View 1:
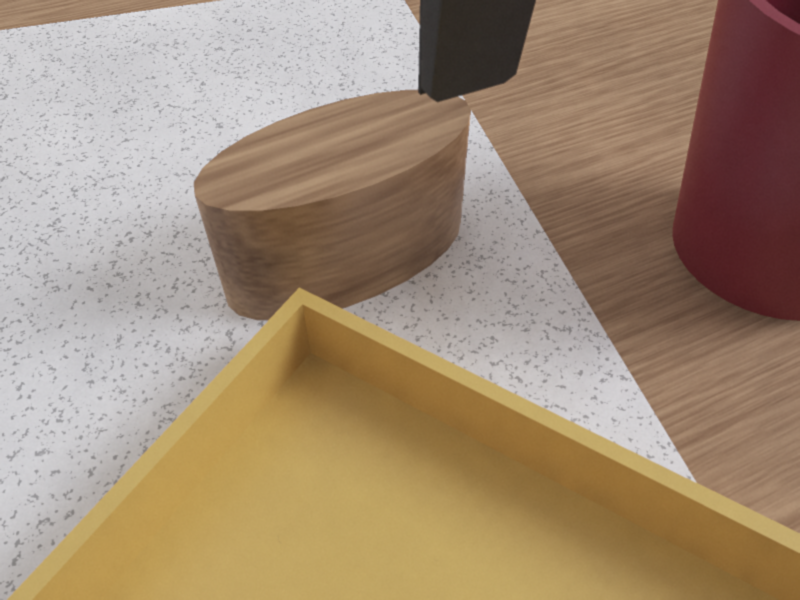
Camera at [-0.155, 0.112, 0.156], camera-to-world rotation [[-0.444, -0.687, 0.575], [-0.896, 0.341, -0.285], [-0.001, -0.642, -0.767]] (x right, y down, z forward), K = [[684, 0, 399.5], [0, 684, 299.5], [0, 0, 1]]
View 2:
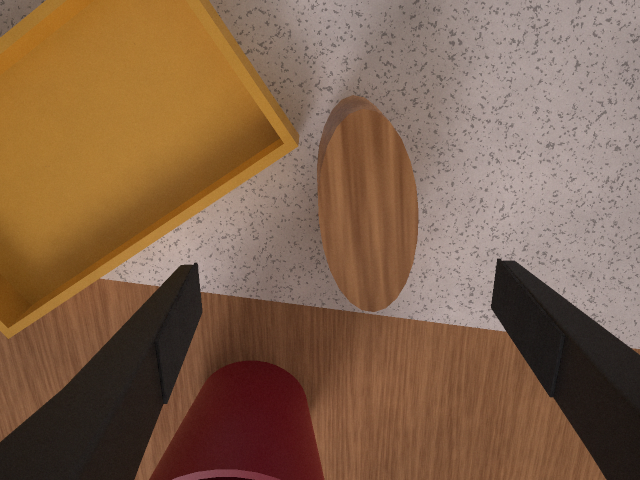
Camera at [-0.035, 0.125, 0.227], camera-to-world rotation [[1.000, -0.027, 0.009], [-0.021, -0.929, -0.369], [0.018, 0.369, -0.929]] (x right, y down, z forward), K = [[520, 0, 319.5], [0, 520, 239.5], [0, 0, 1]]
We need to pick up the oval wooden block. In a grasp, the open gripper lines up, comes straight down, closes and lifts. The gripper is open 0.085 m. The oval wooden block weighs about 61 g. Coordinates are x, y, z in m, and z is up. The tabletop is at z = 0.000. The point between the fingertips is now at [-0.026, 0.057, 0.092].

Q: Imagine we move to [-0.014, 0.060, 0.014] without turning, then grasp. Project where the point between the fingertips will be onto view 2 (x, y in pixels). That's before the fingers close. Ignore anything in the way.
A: [362, 197]

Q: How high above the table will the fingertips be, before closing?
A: 0.014 m

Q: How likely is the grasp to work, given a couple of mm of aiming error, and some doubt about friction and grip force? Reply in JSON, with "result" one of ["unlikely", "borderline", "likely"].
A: {"result": "likely"}

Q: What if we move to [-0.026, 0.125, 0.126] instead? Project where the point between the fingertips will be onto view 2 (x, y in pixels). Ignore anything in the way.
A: [359, 35]

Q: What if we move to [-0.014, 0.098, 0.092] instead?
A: [392, 144]

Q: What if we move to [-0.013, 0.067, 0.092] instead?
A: [392, 252]

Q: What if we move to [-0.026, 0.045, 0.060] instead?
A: [341, 275]
